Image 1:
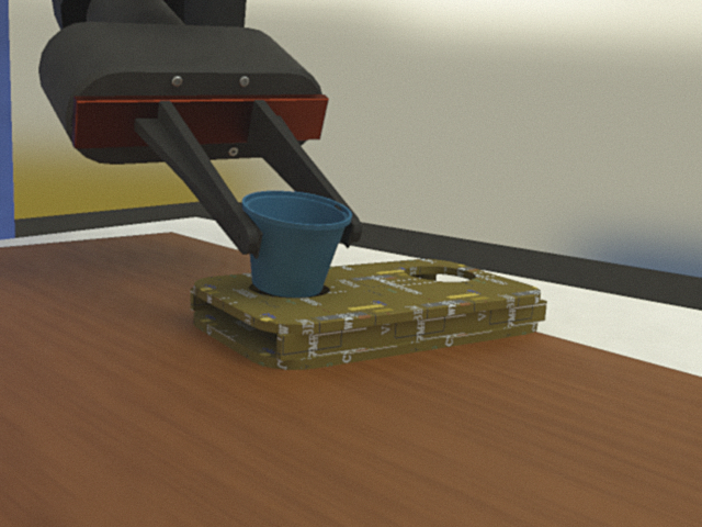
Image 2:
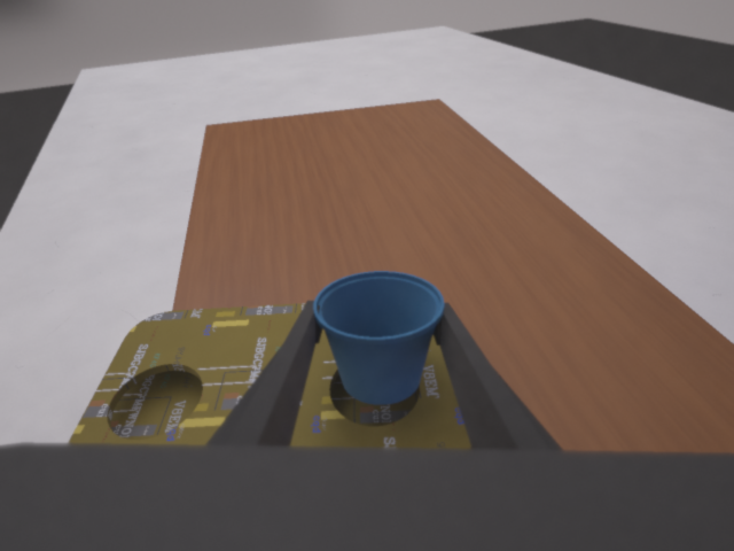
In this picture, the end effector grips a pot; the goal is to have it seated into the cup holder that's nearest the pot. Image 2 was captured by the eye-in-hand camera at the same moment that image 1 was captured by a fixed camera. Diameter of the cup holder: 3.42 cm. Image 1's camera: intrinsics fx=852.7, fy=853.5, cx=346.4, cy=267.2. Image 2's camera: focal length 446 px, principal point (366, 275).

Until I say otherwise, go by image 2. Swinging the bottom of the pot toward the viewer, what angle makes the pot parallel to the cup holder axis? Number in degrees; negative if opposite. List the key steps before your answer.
If it were straight, the pot would be seen about 39° from end-on
It's seen about 49° from end-on
Its top leans 49 - 39 = 10° away from the viewer, so its bottom points toward the viewer
Answer: -10

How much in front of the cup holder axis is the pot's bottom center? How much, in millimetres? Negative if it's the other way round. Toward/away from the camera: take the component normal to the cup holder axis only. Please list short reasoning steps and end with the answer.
Image 2: bottom at (381, 376), cup holder at (374, 386)
Image 1: bottom at (287, 283), cup holder at (289, 288)
Let g be the gap along the axis, d the offset away from image 2's camera, and s the offset to the right in image 2
s ≈ 2.7 mm
In image 2 it looks 3.5 mm out along the axis: 0.62 g + 0.79 d - 0.01 s = 3.5
In image 1 it looks 1.9 mm out along the axis: 0.97 g - 0.2 d - 0.11 s = 1.9
Solving: g = 2.7 mm, d = 2.3 mm
Answer: -2.3
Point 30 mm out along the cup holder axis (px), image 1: (292, 217)
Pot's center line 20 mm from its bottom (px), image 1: (293, 238)
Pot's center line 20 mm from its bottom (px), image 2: (379, 333)
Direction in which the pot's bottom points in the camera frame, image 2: [0.04, 0.88, 0.47]
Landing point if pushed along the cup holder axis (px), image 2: (381, 381)
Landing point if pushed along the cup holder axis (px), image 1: (286, 289)

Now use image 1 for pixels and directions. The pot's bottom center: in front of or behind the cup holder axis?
In front
